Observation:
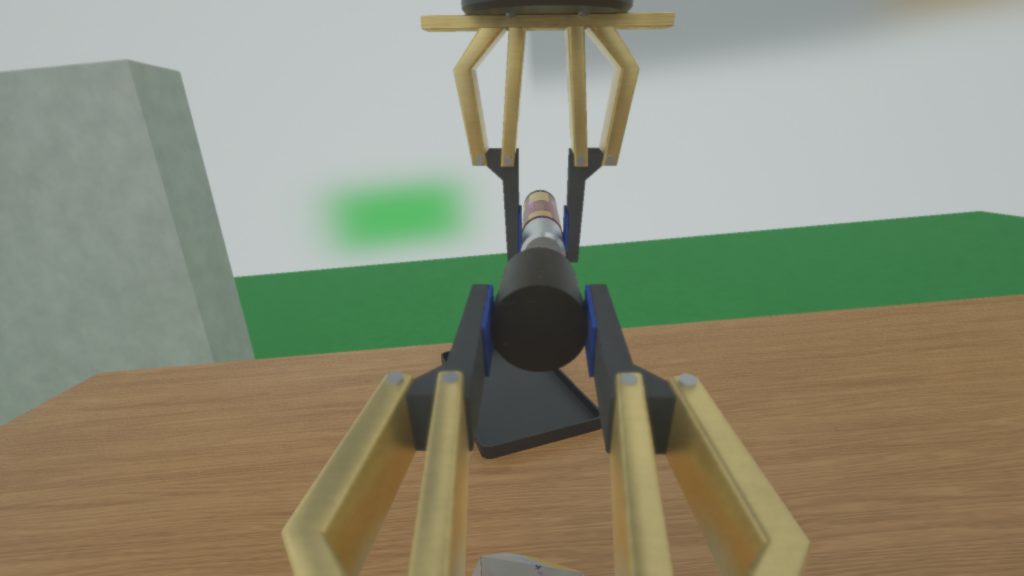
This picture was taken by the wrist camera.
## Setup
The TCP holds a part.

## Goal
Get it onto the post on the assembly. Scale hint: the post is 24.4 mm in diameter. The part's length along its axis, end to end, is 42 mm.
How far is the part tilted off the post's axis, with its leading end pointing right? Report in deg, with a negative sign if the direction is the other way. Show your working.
Leading end at (538, 282)
30 mm back along its center line: (538, 314)
If it were straight, that would be at (539, 310)
The difference has a component of 1.0 px left
At about 2.74 px/mm, that's 1.0 / 2.74 = 0.4 mm
Its back end leans asin(0.4 / 30) = 1° that way, so its leading end points right
Answer: 1
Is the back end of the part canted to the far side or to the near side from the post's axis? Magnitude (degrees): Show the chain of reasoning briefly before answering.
If it were straight, the part would be seen about 20° from end-on
It's seen about 23° from end-on
Its back end leans 23 - 20 = 3° to the far side, so its leading end points to the near side
Answer: far side, 3°
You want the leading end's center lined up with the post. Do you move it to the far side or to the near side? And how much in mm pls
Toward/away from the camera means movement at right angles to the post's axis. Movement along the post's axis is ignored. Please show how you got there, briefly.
Leading end at (538, 282), post at (543, 254)
Gap along the axis ≈ 60.0 mm
Pushed straight on, it lands at (537, 244)
Its miss has a component of 10.6 px to the near side
Scale that way ≈ 1.78 px/mm
Offset = 10.6 / 1.78 = 6.0 mm
Answer: far side, 6.0 mm
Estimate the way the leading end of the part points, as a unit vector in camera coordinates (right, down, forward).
[0.05, -0.40, 0.92]
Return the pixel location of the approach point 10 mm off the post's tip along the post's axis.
(543, 260)
